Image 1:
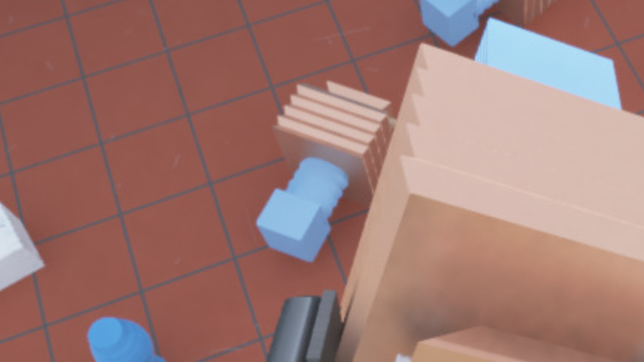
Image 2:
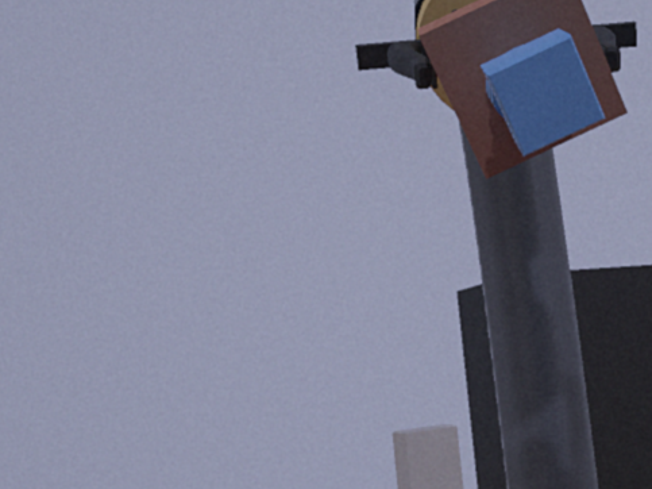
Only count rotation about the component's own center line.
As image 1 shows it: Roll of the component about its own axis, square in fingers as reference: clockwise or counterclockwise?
clockwise
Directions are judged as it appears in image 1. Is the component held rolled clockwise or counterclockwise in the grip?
clockwise
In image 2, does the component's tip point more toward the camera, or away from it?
toward
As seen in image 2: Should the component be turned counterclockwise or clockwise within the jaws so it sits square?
clockwise
